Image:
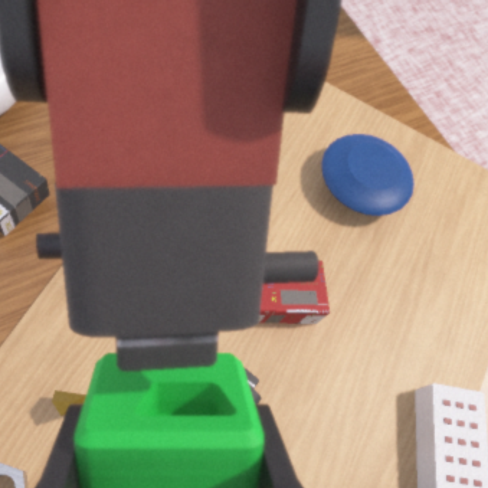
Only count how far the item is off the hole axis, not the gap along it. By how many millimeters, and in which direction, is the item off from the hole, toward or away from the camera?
2.2 mm away from the camera

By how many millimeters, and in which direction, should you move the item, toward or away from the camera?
2.2 mm toward the camera

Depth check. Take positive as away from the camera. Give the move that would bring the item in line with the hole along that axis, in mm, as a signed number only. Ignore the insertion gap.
-2.2

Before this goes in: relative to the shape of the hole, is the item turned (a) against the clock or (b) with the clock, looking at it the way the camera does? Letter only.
a

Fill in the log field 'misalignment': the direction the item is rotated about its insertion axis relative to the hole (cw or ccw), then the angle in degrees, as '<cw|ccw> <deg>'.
ccw 8

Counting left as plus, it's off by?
4.0 mm
